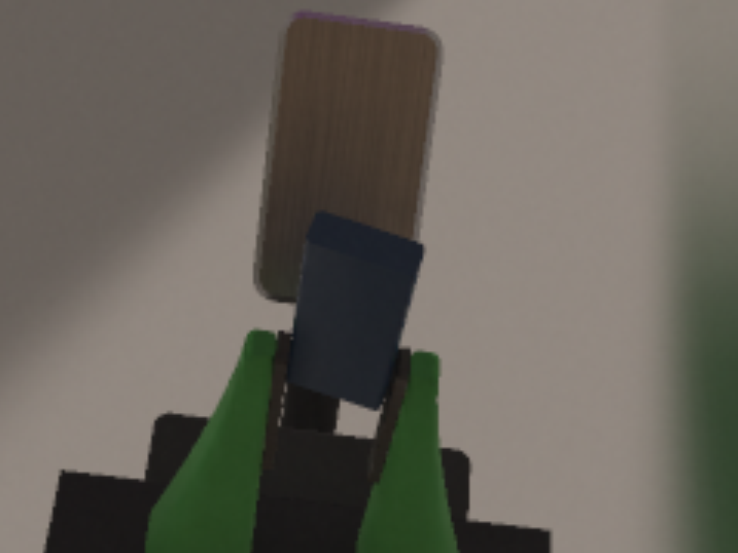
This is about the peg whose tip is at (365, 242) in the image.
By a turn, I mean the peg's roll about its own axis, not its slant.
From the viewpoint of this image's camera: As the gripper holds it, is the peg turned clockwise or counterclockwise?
Clockwise

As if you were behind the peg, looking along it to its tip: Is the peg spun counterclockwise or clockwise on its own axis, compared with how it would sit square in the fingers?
Counterclockwise
